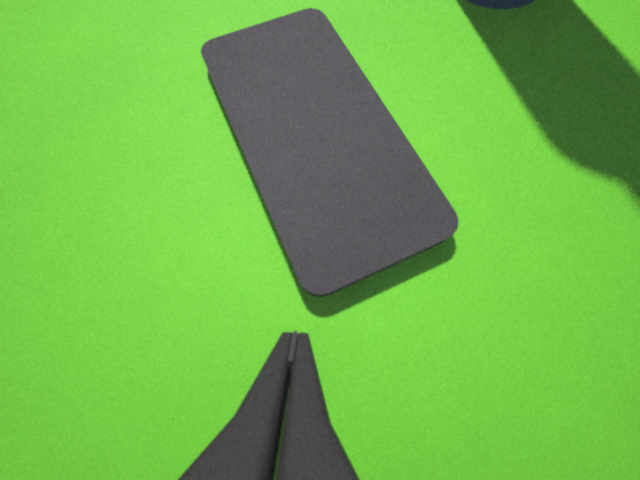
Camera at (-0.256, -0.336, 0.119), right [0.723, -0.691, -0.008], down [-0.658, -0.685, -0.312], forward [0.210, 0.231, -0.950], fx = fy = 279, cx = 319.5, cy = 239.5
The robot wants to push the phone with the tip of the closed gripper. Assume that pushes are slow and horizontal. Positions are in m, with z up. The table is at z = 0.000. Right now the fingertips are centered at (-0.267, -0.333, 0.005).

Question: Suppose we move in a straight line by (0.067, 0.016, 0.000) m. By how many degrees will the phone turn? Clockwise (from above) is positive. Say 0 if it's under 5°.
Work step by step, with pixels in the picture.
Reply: The push goes from (295, 344) to (382, 206).
In the picture, it goes mostly up.
The center of mass is at (314, 130).
The push's line passes right of the center of mass.
Pushing up, right of the center of mass, turns it counterclockwise.
Answer: -19

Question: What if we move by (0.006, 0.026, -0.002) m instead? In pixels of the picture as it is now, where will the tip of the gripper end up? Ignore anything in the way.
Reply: (264, 284)

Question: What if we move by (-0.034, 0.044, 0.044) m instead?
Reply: (57, 316)
